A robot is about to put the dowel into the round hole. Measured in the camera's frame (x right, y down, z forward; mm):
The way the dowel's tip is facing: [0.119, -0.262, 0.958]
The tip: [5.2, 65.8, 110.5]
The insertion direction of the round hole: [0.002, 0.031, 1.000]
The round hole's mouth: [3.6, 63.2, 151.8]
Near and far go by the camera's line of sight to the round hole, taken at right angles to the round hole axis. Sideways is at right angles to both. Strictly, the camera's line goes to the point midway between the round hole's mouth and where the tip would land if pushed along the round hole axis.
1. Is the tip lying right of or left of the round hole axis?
right
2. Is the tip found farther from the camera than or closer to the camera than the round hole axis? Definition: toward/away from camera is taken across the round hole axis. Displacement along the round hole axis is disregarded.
farther
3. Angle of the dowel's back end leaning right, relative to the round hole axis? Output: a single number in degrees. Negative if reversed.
-8
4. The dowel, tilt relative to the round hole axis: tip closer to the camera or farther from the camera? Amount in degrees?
closer, 17°
